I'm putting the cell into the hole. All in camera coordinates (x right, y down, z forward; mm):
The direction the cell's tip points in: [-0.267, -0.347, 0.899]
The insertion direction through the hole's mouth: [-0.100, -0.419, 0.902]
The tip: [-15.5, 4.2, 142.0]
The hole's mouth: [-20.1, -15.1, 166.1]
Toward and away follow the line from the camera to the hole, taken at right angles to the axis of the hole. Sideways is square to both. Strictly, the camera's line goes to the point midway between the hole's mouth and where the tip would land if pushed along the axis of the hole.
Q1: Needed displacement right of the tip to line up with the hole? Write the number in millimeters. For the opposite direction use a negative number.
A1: -2
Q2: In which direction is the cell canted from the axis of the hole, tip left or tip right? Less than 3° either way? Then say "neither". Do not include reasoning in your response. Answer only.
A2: left
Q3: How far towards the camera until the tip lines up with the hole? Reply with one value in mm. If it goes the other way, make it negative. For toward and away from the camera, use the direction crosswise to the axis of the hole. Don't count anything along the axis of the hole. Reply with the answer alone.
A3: 7
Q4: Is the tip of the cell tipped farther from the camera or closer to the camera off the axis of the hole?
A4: farther
